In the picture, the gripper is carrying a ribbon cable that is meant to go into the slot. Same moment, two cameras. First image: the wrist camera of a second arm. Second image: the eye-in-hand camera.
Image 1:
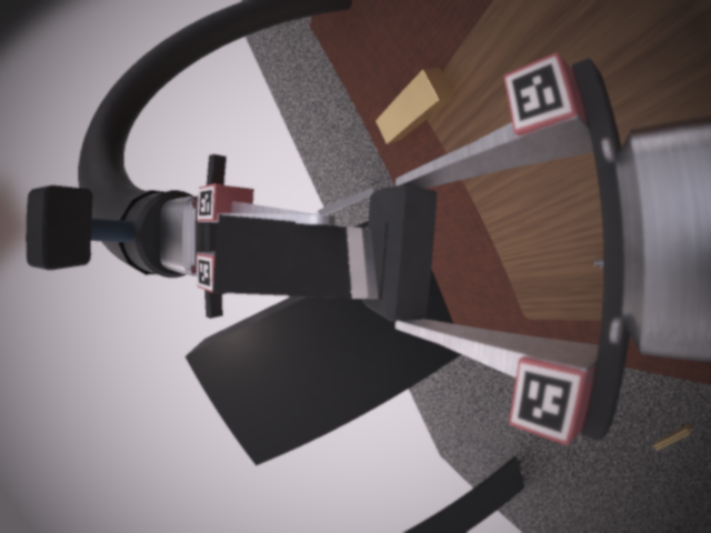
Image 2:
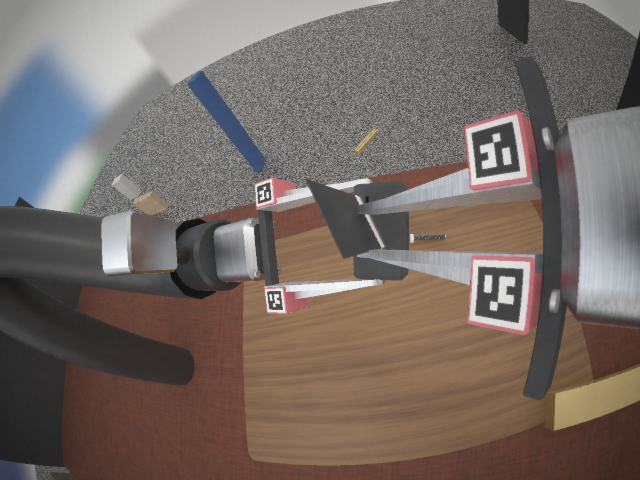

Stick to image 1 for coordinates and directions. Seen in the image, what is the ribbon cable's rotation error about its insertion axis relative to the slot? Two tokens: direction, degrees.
anticlockwise 27
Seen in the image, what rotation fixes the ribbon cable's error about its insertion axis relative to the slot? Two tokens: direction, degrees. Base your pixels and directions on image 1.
clockwise 27
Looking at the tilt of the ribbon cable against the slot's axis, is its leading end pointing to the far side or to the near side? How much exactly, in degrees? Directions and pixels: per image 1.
Far side, 1°
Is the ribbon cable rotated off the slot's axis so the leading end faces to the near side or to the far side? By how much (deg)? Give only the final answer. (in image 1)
Far side, 1°
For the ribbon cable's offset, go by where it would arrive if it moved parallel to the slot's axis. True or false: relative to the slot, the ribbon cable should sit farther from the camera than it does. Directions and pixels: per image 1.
False
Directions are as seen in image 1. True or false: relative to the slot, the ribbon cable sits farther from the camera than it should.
True
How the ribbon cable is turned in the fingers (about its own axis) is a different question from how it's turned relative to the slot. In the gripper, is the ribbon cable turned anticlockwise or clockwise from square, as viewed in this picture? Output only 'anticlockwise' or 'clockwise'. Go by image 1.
anticlockwise
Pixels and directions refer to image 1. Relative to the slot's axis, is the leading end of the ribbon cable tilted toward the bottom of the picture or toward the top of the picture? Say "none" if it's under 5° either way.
none
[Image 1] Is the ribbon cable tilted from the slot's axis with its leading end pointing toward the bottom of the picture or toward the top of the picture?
Down
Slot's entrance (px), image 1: (383,261)
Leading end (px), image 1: (374,262)
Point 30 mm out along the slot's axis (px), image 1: (302,258)
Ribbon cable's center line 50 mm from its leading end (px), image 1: (235,253)
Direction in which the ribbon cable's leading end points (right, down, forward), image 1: [0.92, 0.06, 0.39]
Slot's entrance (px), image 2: (367,223)
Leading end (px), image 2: (373,221)
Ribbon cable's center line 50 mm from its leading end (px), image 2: (333,218)
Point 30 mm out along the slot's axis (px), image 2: (347,219)
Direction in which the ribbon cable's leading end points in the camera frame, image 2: [0.44, -0.04, 0.90]
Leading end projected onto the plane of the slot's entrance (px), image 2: (374,222)
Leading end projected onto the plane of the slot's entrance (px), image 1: (379,262)
